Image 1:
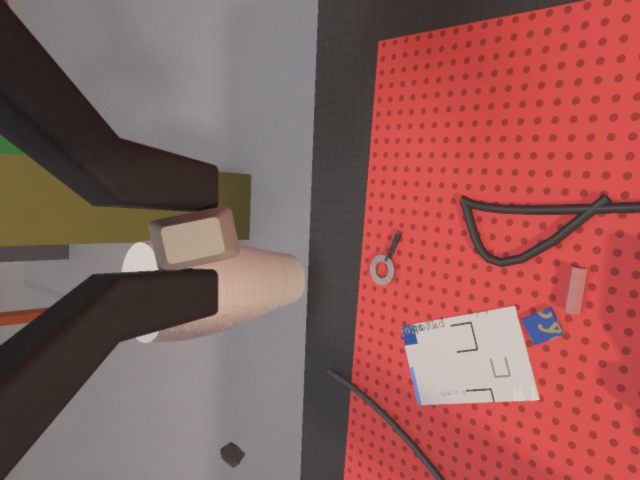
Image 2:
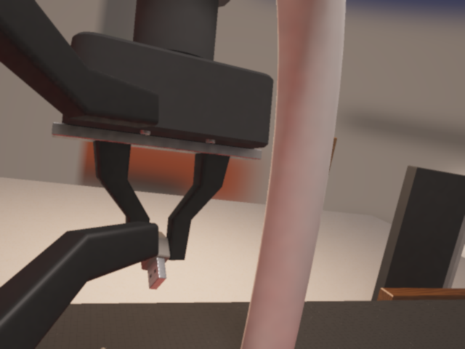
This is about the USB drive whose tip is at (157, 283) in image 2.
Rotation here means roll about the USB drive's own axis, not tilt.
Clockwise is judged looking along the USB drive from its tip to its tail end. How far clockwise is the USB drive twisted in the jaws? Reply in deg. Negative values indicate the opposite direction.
12
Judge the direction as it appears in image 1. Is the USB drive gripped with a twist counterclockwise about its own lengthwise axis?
yes
